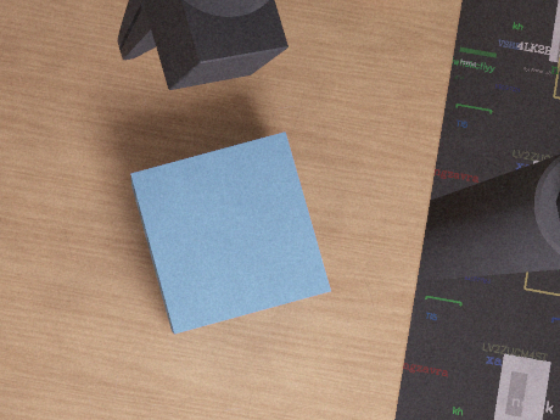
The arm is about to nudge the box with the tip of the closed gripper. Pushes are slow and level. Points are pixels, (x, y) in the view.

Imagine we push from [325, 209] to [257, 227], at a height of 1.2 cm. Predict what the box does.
It slides along with almost no turn.

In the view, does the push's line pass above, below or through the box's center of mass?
Through it

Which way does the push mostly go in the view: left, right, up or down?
left
